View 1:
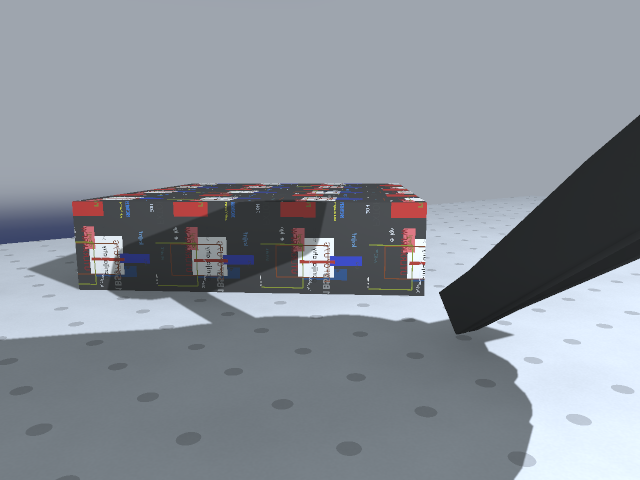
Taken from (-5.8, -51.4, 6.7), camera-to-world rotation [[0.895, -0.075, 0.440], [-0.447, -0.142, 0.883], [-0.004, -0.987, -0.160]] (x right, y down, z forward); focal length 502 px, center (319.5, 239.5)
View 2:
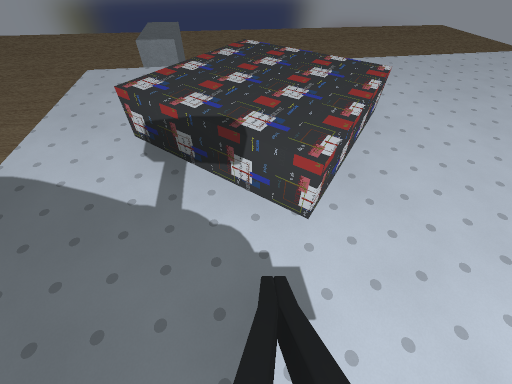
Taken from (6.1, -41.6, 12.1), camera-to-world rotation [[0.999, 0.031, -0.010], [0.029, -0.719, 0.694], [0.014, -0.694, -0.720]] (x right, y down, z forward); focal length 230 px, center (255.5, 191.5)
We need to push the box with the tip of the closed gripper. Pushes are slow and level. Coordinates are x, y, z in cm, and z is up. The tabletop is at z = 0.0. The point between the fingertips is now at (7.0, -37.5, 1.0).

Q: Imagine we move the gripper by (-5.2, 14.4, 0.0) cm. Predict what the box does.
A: It slides, and turns clockwise by about 20° (seen from above).

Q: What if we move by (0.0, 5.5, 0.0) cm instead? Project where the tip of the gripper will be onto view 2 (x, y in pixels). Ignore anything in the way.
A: (271, 203)
